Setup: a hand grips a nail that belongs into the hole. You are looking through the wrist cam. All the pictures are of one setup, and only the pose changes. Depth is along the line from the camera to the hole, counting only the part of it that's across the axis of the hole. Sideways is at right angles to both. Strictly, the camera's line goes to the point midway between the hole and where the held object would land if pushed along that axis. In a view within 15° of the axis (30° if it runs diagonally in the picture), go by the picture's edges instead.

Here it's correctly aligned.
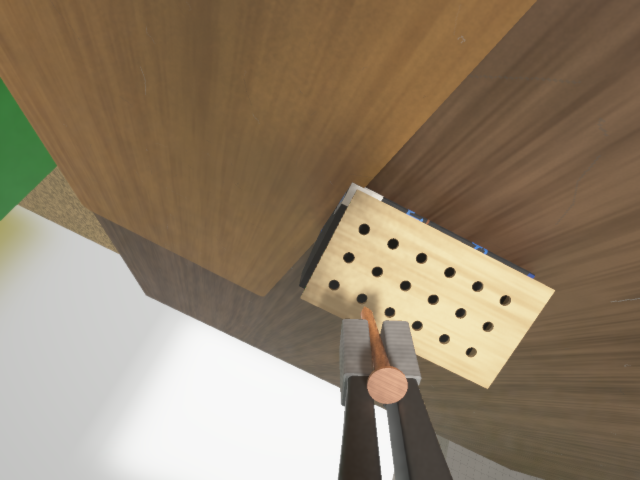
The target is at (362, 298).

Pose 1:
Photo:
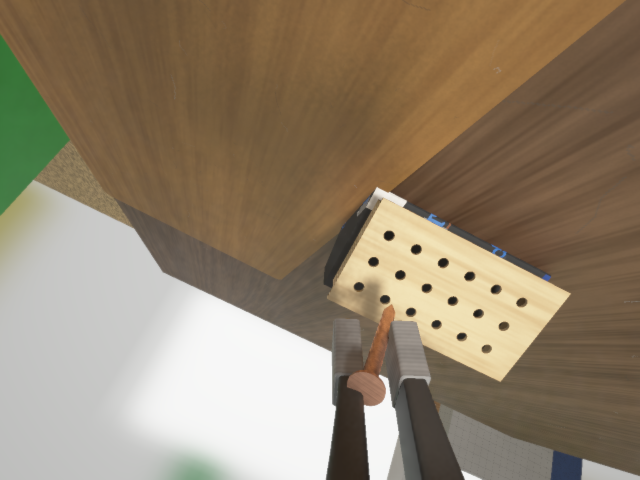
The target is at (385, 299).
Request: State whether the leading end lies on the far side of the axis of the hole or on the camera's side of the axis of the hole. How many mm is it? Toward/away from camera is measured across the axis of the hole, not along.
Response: 7 mm to the camera's side

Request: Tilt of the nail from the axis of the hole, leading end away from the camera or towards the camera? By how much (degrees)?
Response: 7 degrees away

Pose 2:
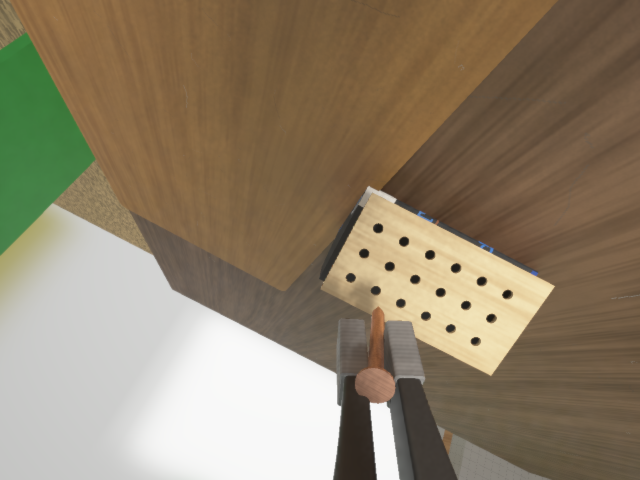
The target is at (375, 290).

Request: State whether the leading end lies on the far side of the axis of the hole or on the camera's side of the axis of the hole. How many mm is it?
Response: 3 mm to the camera's side

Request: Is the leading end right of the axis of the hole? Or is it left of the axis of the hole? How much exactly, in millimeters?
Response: 1 mm left

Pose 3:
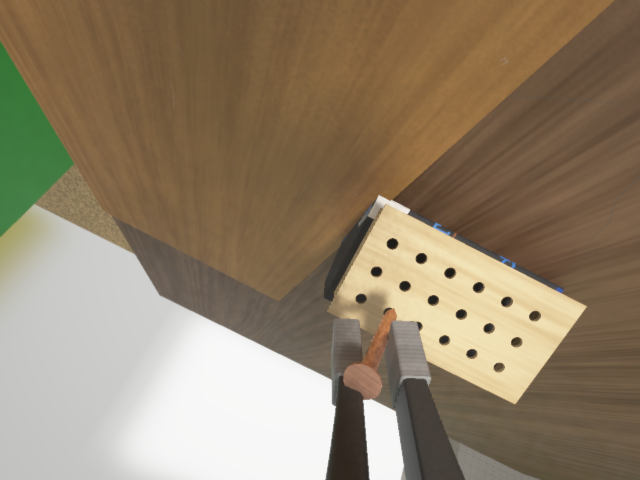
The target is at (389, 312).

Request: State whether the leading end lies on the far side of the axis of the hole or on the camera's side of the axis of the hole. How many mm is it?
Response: 6 mm to the camera's side

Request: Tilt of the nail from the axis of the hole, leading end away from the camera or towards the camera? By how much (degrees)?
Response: 8 degrees away

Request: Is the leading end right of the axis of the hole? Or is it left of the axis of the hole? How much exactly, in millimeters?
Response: 3 mm right
